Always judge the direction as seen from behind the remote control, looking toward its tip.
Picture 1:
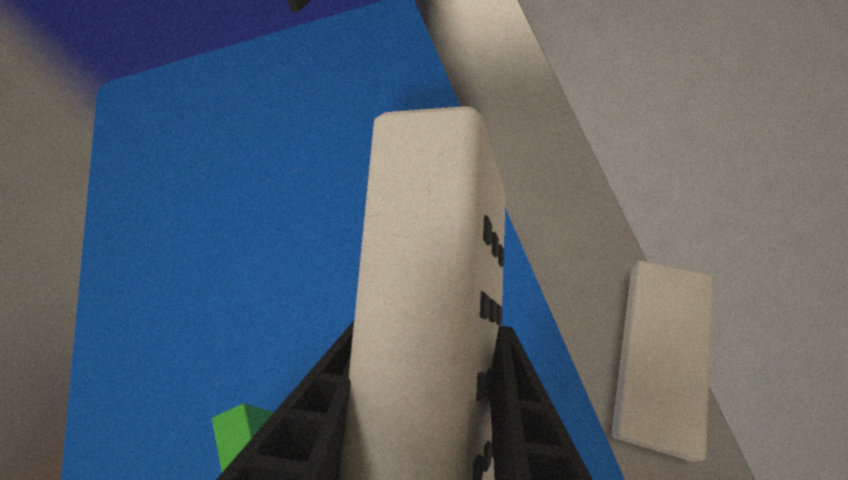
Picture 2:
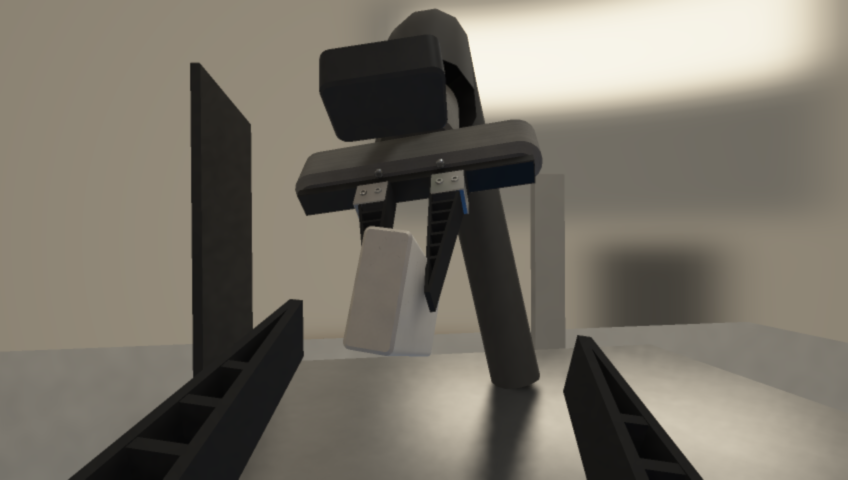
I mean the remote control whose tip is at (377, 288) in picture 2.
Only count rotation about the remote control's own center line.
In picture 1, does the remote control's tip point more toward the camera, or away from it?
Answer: away
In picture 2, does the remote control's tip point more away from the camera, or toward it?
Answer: toward
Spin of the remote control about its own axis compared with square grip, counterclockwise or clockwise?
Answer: counterclockwise
